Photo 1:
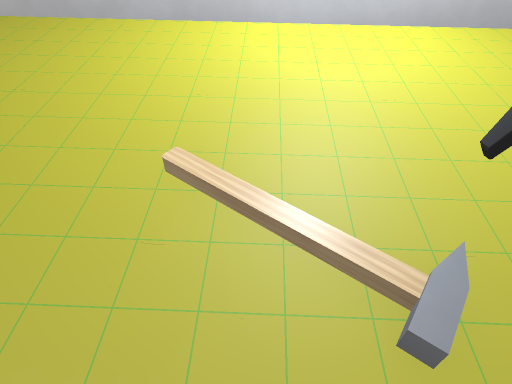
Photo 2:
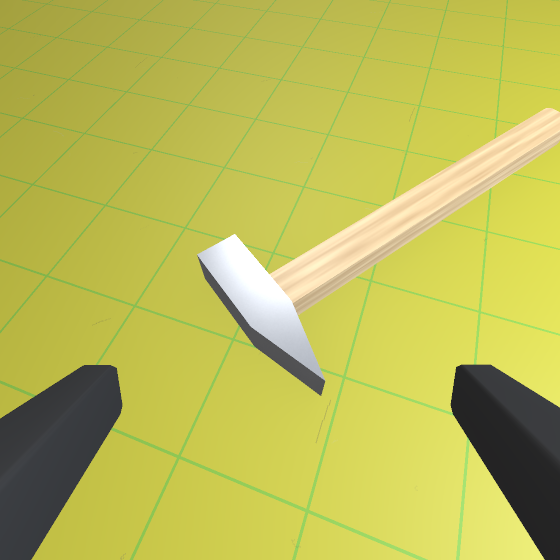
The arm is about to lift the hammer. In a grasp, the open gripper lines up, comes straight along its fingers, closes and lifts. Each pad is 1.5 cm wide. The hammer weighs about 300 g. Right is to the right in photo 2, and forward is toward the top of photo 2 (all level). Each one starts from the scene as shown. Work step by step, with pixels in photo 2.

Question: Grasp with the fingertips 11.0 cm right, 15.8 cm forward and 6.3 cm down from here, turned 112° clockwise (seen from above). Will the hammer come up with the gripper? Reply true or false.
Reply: Open fingertips: [448, 214] and [468, 125]
Their height above the table: 0.9 cm
Way in: a finger hits the hammer at [416, 196].
Answer: false

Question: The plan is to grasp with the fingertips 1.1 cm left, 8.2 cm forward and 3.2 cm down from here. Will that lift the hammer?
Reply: Open fingertips: [162, 228] and [356, 226]
Their height above the table: 4.0 cm
Way in: clear.
Between the pads: nothing. They close 1.6 cm to the side of it.
Answer: No
